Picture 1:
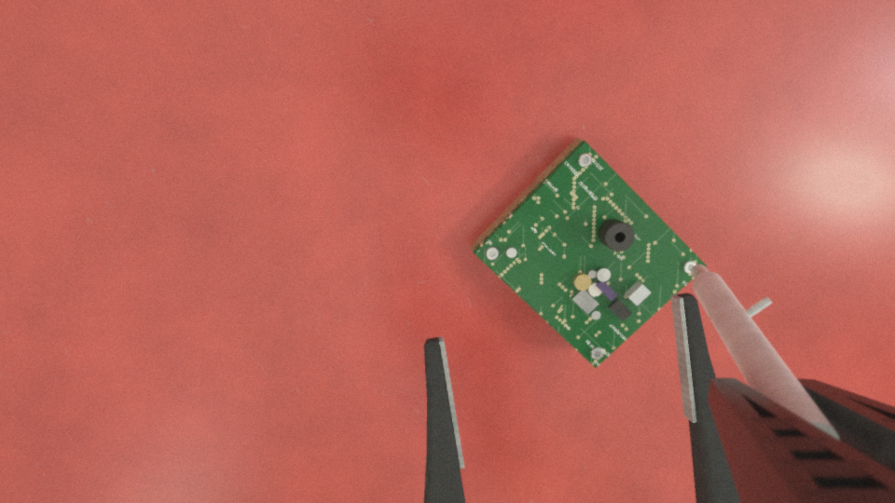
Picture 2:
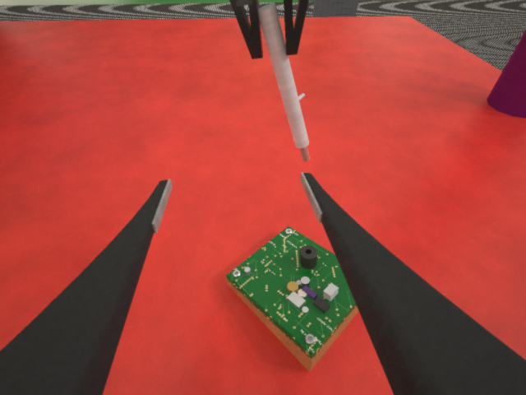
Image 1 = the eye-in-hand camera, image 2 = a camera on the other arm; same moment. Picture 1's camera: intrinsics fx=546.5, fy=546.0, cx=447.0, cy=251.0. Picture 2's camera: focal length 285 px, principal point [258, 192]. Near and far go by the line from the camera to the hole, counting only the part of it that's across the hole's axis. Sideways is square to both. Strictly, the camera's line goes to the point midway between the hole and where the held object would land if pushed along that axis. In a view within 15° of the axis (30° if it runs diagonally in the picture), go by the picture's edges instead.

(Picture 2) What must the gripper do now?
Tilt the gripped part's back end 10.9 deg right and 7.4 deg farther from the camera, pivoting on its tip. Shift the gripped part 3.4 mm closer to the camera. Then guide it straight in.
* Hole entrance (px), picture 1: [620, 237]
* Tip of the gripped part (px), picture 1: [698, 271]
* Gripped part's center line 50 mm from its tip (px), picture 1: [760, 365]
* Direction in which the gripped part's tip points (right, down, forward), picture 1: [0.20, -0.31, 0.93]
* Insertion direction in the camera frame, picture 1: [0.01, -0.20, 0.98]
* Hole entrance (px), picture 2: [308, 251]
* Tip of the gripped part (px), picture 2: [306, 159]
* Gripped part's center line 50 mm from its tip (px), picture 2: [281, 66]
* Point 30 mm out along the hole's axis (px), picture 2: [307, 218]
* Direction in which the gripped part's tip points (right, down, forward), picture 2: [0.31, 0.69, 0.65]
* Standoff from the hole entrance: 68.8 mm
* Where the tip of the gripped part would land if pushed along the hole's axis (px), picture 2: [307, 247]
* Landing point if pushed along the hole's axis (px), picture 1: [619, 228]
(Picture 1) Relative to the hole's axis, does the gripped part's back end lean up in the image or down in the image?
Down
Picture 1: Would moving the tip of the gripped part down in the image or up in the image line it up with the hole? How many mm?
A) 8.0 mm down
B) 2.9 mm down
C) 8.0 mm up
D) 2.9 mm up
B
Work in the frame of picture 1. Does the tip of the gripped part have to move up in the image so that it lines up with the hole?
No
